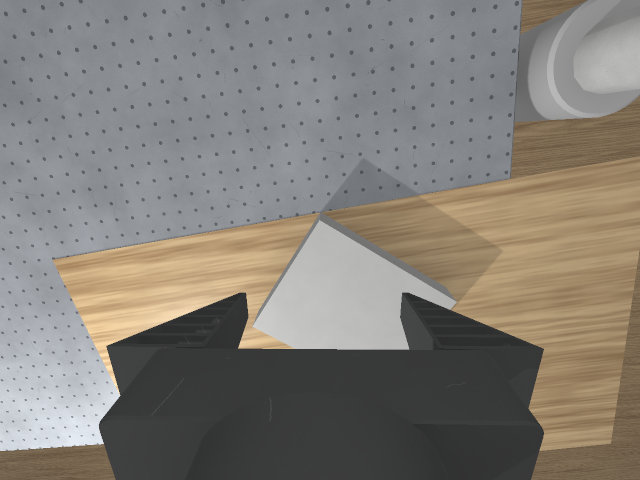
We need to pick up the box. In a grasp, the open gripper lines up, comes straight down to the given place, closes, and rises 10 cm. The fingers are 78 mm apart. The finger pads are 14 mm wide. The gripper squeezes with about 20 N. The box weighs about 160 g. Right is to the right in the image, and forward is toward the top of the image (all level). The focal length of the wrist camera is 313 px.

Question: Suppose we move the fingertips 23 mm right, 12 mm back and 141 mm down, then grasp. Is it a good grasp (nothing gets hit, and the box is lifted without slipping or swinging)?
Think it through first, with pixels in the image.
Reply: Open fingertips: (309, 238) and (392, 238)
Their height above the table: 25 mm
Way in: a finger hits the box at (309, 247).
Answer: No
